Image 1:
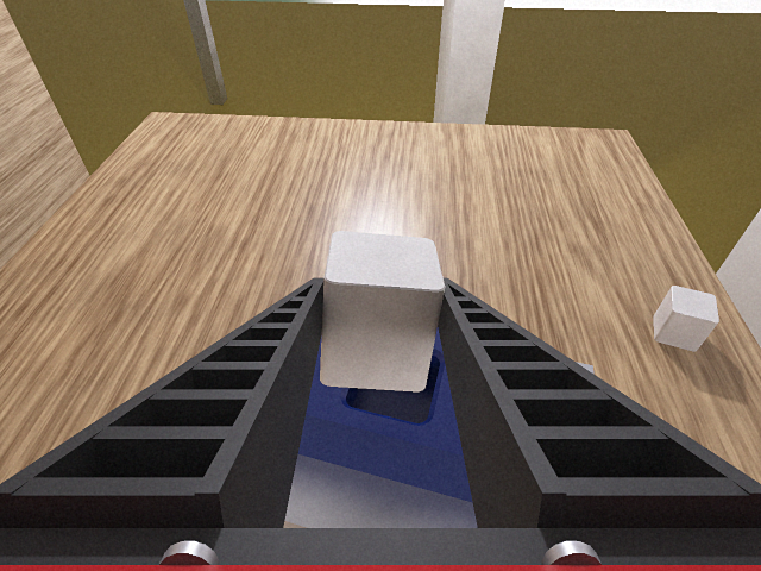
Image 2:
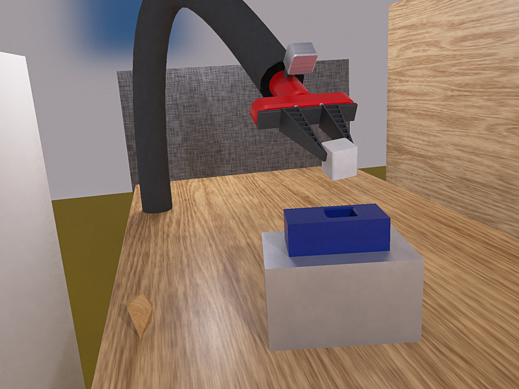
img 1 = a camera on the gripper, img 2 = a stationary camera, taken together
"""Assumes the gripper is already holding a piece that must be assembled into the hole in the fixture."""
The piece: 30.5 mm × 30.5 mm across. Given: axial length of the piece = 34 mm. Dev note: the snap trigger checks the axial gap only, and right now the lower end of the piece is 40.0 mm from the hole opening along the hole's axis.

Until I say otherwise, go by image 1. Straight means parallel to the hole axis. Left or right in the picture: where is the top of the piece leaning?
Right
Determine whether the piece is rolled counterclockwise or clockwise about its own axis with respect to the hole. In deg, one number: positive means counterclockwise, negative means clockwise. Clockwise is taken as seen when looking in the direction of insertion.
16
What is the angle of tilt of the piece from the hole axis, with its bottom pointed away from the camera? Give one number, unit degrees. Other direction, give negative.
-14
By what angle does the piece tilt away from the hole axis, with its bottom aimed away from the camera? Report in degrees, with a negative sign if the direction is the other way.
-14
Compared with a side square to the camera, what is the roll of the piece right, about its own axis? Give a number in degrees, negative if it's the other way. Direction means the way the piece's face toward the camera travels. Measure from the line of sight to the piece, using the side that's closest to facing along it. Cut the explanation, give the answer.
4
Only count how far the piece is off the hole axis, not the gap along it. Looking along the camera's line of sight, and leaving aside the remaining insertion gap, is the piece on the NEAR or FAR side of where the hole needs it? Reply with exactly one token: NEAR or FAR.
NEAR
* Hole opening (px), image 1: (394, 377)
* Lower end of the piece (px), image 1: (373, 355)
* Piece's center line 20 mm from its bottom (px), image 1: (379, 301)
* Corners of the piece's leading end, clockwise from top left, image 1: (328, 323), (416, 329), (425, 392), (320, 385)
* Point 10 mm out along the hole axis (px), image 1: (395, 362)
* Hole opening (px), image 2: (340, 212)
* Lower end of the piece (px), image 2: (339, 172)
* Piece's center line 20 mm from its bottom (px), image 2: (339, 156)
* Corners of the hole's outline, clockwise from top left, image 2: (323, 208), (352, 207), (358, 215), (328, 217)
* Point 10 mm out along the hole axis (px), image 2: (340, 203)
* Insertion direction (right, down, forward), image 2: [0.06, 0.96, 0.26]
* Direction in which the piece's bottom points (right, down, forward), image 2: [0.08, 0.87, 0.49]
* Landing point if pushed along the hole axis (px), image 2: (339, 206)
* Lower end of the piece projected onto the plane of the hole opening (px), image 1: (374, 420)
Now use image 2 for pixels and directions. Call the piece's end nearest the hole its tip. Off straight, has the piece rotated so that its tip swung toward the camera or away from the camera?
Away from the camera
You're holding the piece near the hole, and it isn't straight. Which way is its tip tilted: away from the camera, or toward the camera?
away
